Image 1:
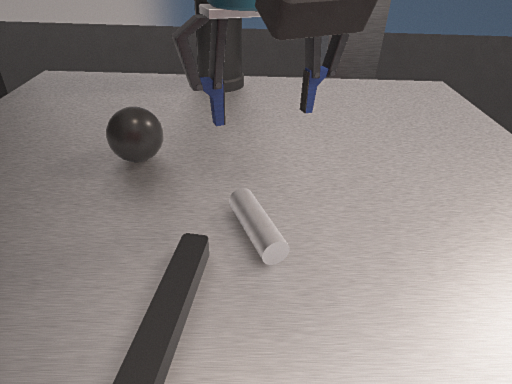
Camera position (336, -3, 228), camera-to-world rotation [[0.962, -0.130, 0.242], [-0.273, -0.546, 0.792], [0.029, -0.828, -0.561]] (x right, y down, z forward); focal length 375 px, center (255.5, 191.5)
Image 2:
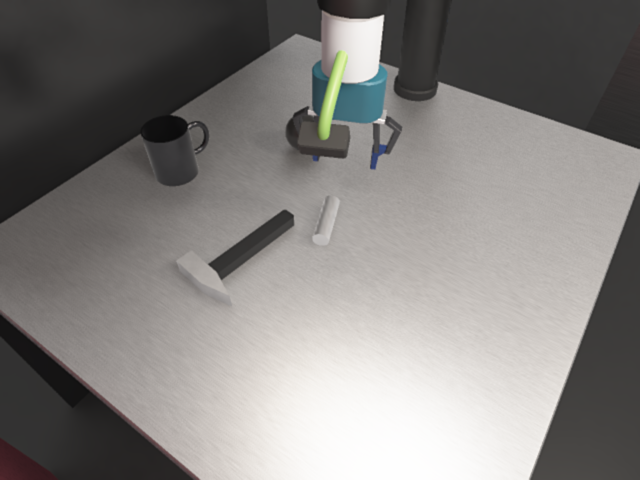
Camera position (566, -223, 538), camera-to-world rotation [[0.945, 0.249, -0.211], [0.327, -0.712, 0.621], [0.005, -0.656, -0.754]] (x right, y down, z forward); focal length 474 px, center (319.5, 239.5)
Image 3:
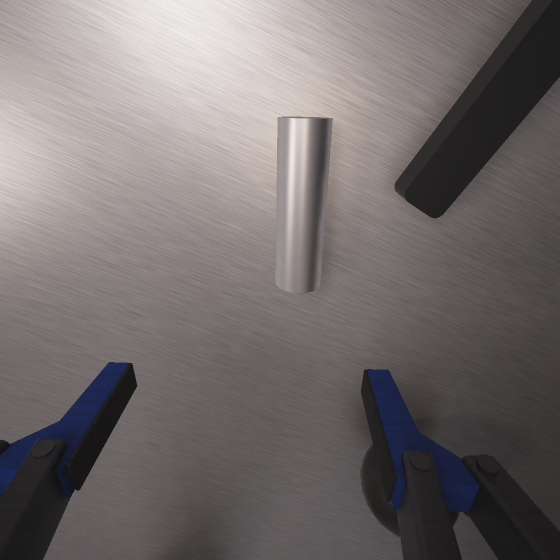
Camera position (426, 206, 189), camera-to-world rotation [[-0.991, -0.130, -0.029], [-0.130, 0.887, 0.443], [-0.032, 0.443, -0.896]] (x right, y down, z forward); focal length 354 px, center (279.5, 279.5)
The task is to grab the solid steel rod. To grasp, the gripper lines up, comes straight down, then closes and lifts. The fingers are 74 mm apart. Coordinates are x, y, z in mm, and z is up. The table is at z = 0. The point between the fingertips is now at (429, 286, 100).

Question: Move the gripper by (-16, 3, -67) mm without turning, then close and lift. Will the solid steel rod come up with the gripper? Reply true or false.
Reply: false

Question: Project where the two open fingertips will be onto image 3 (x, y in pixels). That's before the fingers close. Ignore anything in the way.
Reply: (220, 292) and (369, 295)

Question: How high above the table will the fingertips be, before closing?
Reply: 34 mm

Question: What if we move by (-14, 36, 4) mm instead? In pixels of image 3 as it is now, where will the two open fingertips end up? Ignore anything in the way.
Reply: (173, 462) and (377, 469)

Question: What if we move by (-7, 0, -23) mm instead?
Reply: (177, 335) and (369, 340)
